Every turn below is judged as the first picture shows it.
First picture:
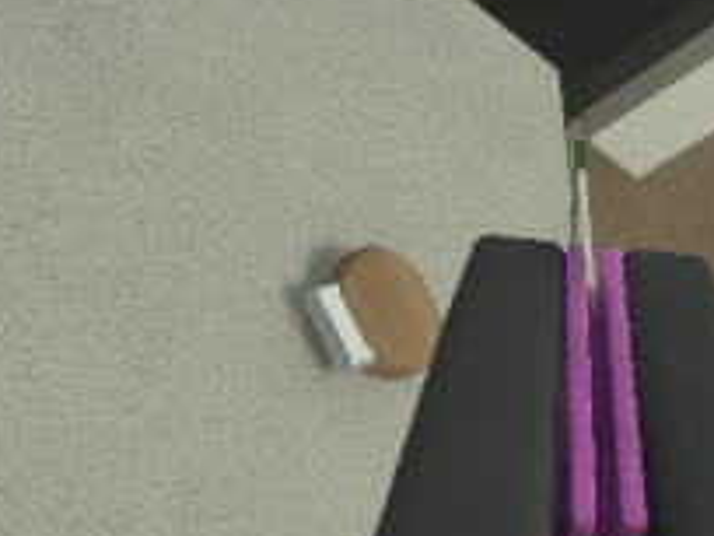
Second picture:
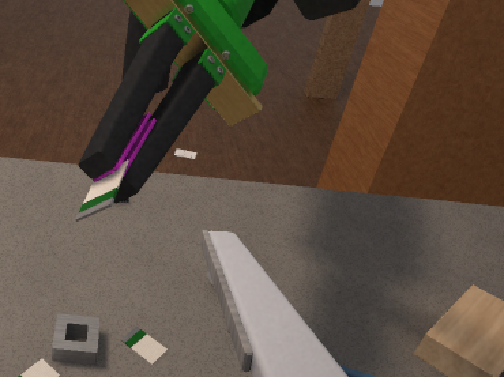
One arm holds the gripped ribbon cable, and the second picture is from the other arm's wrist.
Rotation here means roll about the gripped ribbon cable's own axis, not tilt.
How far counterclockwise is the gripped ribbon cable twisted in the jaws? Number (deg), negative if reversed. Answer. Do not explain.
5
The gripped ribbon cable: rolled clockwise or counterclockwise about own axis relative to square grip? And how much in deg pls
Counterclockwise, 5 degrees
